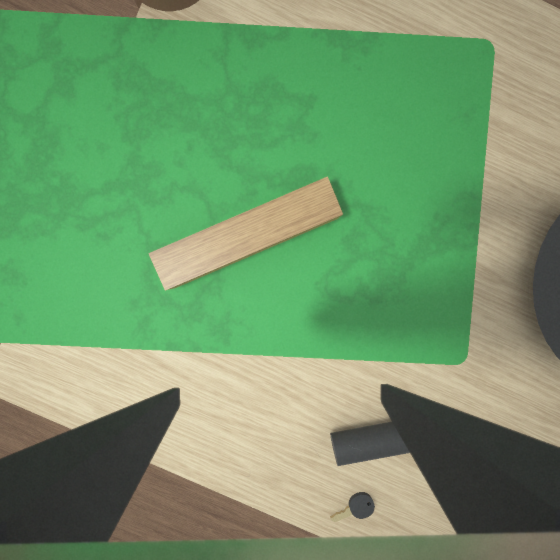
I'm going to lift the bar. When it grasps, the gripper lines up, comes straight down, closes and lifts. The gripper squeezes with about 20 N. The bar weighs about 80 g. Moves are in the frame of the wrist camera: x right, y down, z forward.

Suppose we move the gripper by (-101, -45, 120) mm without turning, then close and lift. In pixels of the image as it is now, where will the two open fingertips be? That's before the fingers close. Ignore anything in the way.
(118, 289) and (219, 287)

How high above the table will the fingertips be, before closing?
13 mm

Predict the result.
It slips out as the fingers close.
